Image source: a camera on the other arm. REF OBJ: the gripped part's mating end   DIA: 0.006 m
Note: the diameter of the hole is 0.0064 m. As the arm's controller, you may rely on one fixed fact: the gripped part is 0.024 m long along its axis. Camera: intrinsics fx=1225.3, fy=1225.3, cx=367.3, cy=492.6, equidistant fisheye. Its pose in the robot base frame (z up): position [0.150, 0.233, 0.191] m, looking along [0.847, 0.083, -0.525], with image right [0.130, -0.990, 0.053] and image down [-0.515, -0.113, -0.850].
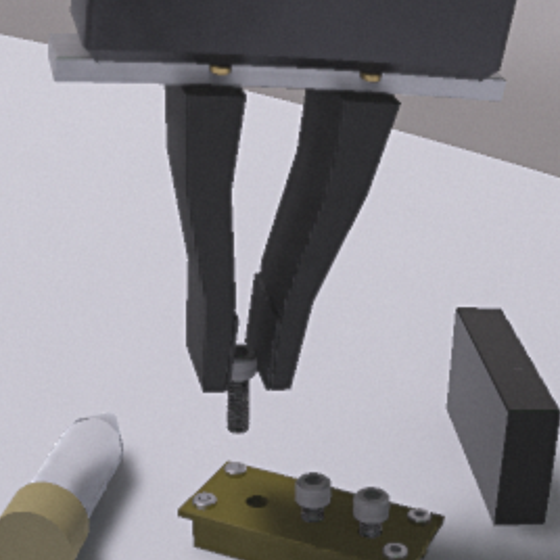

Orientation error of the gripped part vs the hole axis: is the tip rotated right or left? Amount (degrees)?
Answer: 0°
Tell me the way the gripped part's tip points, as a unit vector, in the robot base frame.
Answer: [0.11, 0.03, -0.99]
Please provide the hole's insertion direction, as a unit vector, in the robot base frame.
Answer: [0.00, 0.00, -1.00]
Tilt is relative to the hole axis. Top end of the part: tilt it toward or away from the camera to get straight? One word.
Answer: away
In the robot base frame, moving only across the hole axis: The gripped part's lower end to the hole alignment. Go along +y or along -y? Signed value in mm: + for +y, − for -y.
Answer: -5.4
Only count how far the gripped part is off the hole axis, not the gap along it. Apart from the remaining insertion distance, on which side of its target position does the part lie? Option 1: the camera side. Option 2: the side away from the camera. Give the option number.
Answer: 2
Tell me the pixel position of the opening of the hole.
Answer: (256, 501)
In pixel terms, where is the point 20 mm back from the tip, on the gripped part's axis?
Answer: (238, 364)
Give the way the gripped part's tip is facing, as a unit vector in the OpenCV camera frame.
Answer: [-0.07, 0.78, 0.62]
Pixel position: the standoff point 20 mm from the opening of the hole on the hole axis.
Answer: (257, 437)
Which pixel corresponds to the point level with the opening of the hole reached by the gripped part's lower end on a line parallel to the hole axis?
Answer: (238, 497)
